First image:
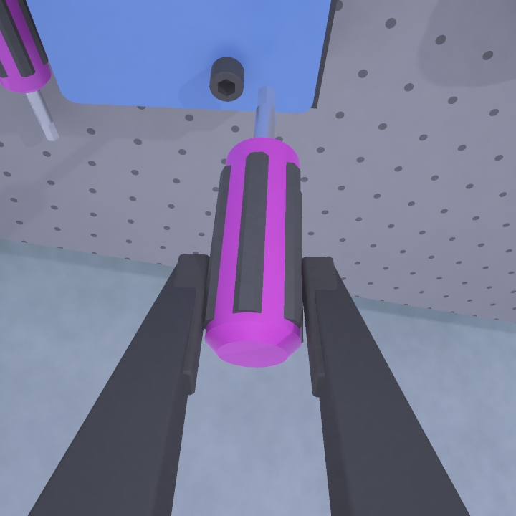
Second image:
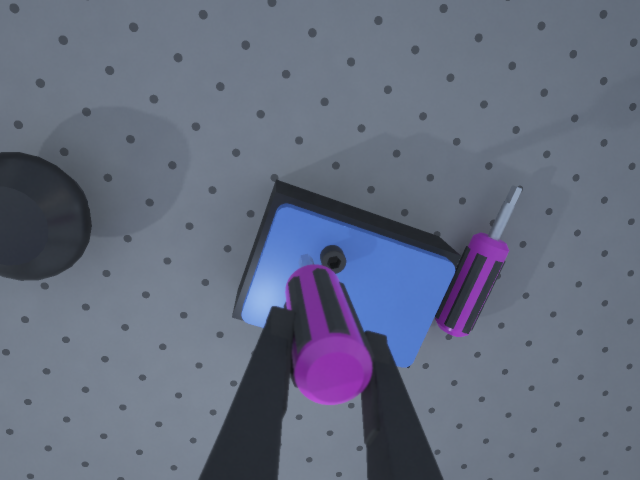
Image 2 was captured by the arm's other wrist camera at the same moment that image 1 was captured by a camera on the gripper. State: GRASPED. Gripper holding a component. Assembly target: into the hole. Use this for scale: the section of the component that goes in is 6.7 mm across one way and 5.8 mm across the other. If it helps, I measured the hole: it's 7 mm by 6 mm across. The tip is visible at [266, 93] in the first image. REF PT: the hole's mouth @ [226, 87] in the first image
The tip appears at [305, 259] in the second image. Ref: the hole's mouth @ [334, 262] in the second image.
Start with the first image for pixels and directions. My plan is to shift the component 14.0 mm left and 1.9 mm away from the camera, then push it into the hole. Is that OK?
Yes. It's already straight, so go ahead.
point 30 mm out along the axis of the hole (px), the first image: [221, 147]
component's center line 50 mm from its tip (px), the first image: [260, 205]
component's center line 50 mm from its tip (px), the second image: [317, 307]
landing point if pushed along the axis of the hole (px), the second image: [304, 256]
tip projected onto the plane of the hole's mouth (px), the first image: [266, 85]
